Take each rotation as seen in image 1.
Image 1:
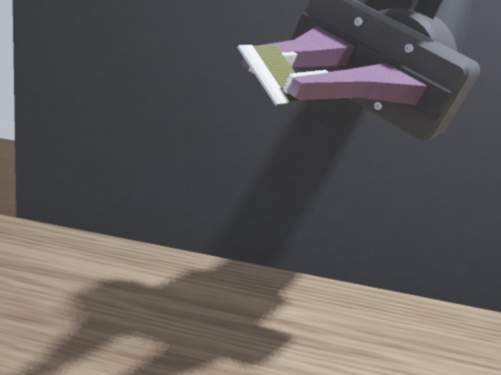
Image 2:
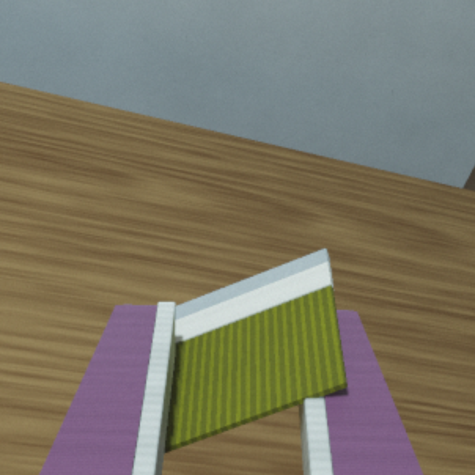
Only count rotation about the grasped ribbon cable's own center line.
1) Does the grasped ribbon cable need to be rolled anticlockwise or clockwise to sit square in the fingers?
Anticlockwise
